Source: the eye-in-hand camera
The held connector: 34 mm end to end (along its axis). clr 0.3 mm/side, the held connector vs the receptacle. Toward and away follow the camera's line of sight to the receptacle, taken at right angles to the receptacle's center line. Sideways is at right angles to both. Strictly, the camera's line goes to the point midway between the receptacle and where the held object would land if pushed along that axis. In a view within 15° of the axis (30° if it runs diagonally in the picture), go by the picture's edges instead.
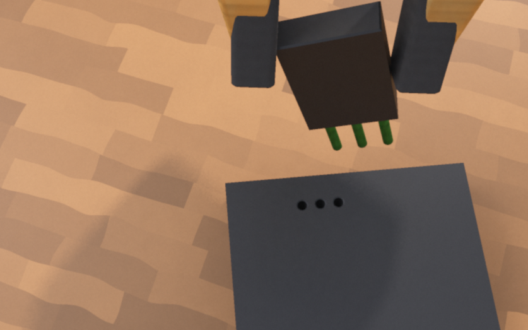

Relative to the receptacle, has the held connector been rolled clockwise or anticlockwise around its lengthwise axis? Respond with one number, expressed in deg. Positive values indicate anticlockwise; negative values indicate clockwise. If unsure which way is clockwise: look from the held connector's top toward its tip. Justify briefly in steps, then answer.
Across its tip, its midline runs from (332, 147) to (392, 140)
Matched to the receptacle, that would run from (333, 150) to (392, 136)
So it's rolled about 8° clockwise
Answer: -8
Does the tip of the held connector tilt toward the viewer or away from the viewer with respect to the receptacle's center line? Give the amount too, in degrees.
toward, 3°
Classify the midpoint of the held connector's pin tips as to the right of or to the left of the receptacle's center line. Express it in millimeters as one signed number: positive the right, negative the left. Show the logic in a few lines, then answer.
Tip at (362, 143), receptacle at (320, 203)
Gap along the axis ≈ 42.9 mm
Pushed straight in, it lands at (333, 202)
Its miss has a component of 11.3 px to the right
Scale that way ≈ 3.63 px/mm
Offset = 11.3 / 3.63 = 3.1 mm
Answer: 3.1
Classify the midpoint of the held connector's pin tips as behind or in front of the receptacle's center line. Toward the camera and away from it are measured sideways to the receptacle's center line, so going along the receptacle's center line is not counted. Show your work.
Tip at (362, 143), receptacle at (320, 203)
Gap along the axis ≈ 42.9 mm
Pushed straight in, it lands at (333, 202)
Its miss has a component of 6.4 px away from the viewer
Scale that way ≈ 3.42 px/mm
Offset = 6.4 / 3.42 = 1.9 mm
Answer: behind
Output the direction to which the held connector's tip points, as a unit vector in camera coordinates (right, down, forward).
[0.34, 0.47, 0.81]
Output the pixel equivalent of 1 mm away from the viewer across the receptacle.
3.4
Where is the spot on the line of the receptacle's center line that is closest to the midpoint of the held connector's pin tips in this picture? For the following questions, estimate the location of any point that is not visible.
(344, 145)
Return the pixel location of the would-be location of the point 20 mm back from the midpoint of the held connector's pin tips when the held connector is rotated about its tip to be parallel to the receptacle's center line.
(384, 98)
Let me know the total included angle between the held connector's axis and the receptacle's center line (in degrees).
22°
